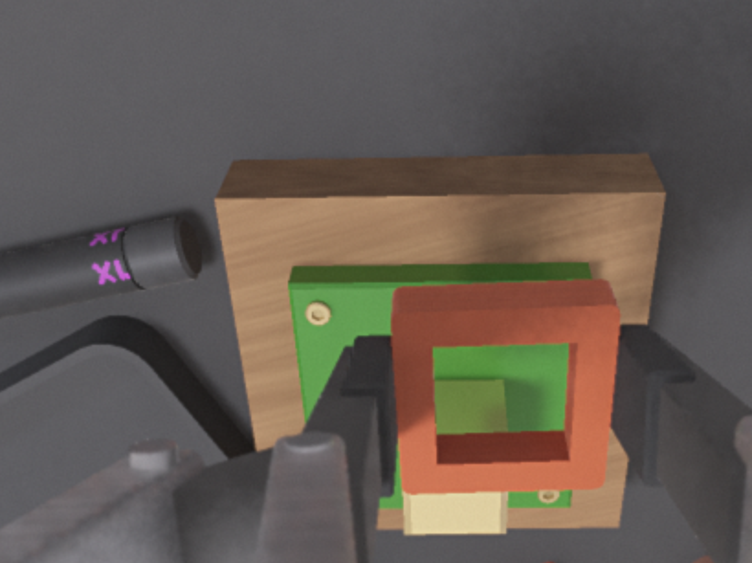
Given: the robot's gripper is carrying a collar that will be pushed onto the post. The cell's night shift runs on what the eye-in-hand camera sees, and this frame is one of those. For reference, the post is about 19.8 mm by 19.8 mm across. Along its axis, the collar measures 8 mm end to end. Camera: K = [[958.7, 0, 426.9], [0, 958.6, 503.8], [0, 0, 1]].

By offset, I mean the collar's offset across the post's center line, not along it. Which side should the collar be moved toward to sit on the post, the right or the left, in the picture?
left
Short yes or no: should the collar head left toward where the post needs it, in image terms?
Yes
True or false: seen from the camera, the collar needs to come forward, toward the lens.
False
